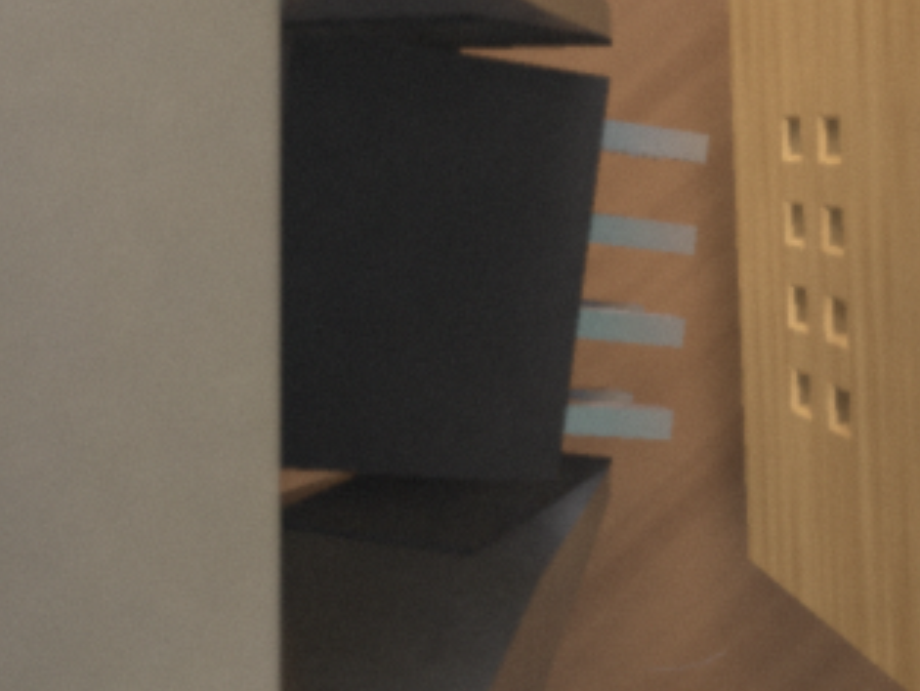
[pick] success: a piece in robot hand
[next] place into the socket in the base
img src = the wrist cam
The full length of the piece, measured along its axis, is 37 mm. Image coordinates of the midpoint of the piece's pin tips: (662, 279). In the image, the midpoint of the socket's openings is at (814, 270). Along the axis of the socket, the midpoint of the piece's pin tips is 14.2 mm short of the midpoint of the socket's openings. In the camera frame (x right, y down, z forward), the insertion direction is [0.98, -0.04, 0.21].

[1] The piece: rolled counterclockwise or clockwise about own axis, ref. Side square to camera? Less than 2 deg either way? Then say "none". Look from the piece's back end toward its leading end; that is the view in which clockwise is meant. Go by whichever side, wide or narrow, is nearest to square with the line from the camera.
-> clockwise
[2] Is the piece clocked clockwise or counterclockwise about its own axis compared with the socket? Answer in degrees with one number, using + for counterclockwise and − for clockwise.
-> 0.0
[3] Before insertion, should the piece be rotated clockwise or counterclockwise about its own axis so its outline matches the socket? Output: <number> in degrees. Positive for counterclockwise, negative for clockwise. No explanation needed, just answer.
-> 0.0
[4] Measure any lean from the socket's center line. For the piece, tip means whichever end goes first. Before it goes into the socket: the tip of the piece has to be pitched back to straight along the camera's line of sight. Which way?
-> Toward the lens
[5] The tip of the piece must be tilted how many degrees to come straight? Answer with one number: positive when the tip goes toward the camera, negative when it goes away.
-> +9.6°
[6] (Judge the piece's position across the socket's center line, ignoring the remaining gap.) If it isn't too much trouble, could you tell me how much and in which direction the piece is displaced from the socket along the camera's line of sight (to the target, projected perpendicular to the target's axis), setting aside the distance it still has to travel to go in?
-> 1.2 mm away from the camera
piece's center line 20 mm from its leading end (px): (451, 256)
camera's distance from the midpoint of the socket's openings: 12.4 cm
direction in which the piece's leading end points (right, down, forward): [0.93, 0.14, 0.35]
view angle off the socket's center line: 65.3 deg
